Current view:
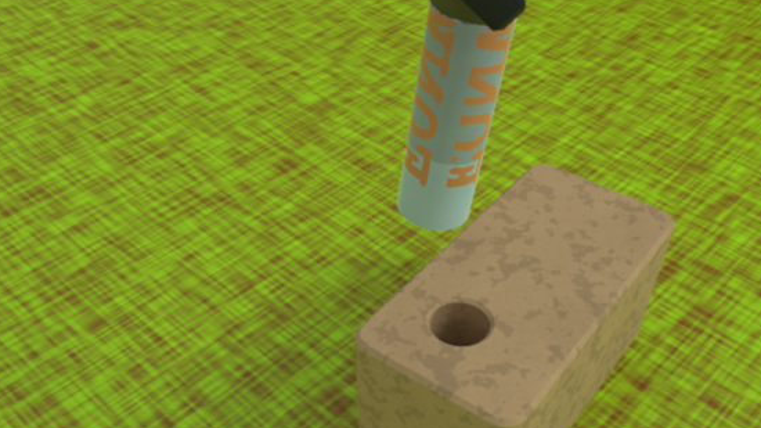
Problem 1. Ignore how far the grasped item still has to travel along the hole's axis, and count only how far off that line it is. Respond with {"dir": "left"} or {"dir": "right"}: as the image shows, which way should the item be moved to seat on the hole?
{"dir": "right"}
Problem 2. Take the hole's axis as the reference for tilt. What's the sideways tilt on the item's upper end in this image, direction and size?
Right, 7°
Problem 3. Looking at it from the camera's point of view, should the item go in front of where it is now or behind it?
behind
